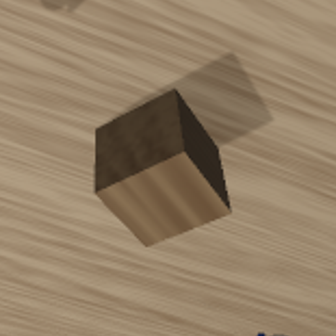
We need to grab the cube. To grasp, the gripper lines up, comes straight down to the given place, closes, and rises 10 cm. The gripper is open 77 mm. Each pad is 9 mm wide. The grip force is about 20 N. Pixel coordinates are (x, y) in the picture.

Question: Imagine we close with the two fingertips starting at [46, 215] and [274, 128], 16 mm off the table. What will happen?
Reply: It's held firmly, and lifts cleanly.
